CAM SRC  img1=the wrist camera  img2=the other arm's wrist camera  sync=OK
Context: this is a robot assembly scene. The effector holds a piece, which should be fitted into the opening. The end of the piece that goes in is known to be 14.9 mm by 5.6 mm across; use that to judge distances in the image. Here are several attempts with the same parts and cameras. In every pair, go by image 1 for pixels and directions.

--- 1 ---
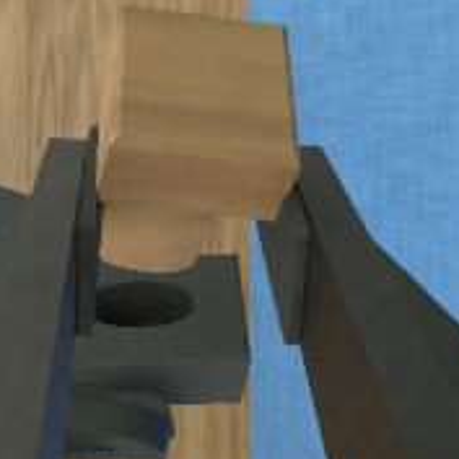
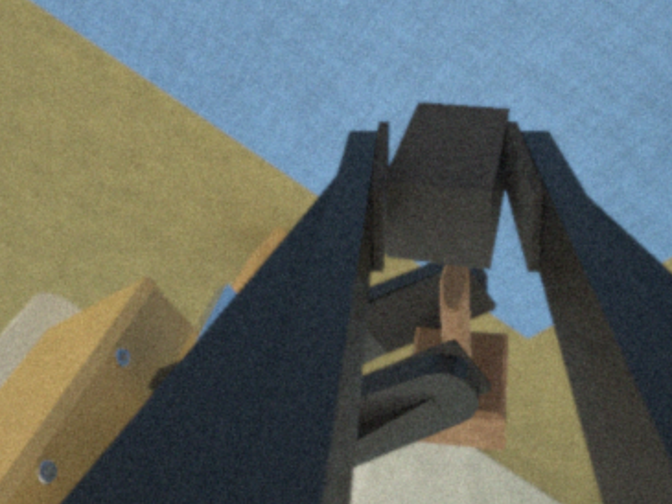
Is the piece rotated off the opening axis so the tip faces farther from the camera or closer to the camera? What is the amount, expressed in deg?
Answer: closer, 1°

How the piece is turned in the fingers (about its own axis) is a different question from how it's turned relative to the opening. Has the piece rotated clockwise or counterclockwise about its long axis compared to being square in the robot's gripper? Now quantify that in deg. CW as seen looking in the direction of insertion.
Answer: 0°

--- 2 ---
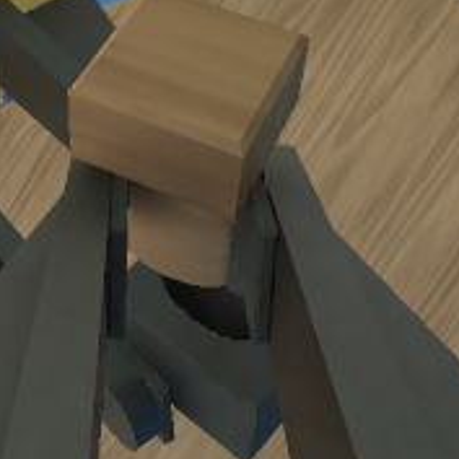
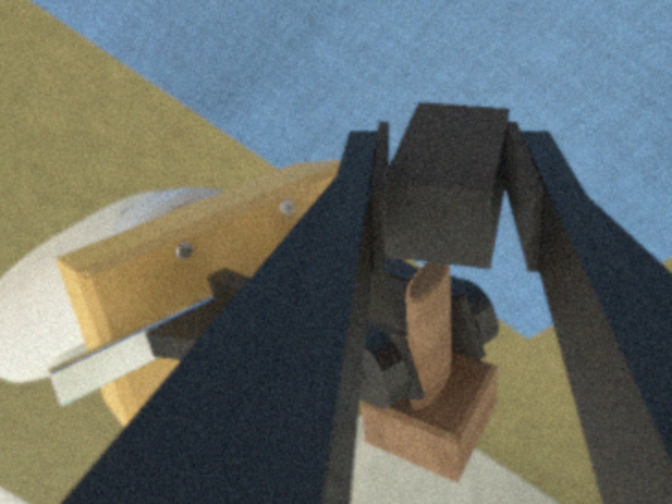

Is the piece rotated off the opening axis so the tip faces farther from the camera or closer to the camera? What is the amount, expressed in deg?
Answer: 0°

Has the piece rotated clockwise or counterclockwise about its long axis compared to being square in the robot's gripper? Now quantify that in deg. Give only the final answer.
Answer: clockwise, 25°
